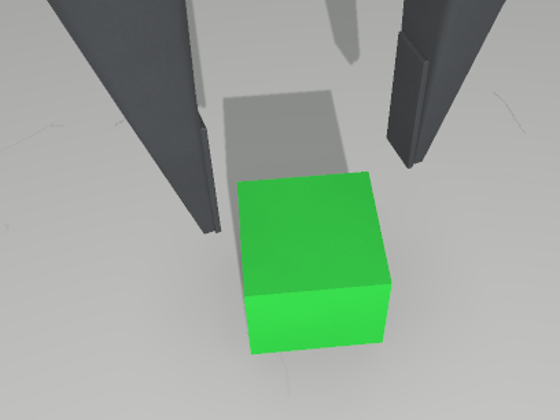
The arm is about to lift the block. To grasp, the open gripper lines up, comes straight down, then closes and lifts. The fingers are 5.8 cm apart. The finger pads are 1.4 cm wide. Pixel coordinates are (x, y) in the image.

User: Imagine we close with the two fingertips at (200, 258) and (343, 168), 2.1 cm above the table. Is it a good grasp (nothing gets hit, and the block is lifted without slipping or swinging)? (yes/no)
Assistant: no
